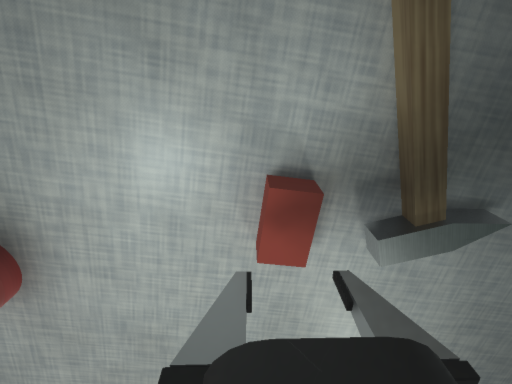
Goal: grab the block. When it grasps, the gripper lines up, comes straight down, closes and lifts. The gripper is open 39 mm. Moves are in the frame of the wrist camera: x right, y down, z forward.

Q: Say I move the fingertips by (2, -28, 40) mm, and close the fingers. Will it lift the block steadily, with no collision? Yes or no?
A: Yes

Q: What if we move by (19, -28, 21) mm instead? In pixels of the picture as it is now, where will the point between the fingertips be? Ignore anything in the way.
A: (320, 211)

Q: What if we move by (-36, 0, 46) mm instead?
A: (226, 252)

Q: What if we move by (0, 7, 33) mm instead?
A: (284, 268)

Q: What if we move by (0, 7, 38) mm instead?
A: (283, 267)
